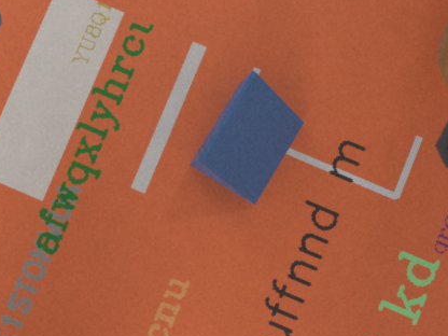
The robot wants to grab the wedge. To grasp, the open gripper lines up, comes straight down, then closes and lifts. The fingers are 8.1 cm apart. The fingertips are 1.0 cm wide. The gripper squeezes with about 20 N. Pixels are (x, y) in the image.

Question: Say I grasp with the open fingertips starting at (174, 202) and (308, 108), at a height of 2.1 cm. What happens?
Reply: It slips out of the fingers as they lift.
